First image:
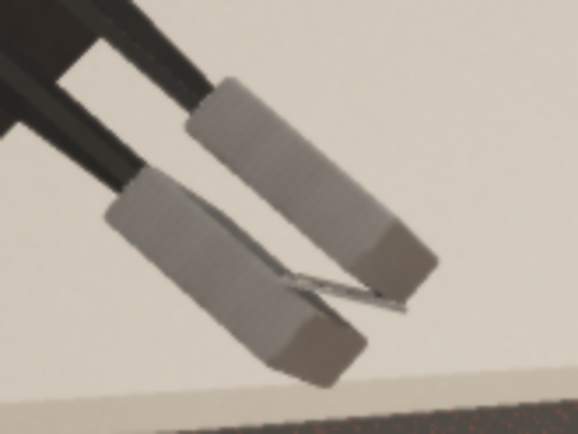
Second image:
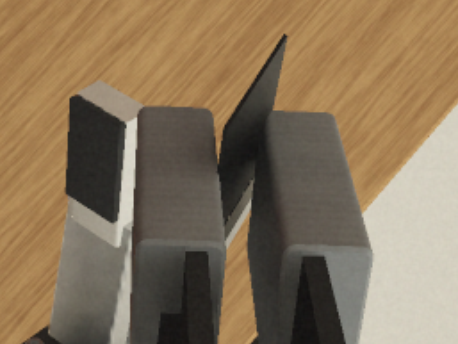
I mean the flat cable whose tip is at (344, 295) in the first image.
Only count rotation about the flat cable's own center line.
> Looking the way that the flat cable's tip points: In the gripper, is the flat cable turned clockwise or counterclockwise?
clockwise
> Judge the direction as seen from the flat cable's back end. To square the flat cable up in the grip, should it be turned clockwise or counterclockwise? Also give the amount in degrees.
27° counterclockwise
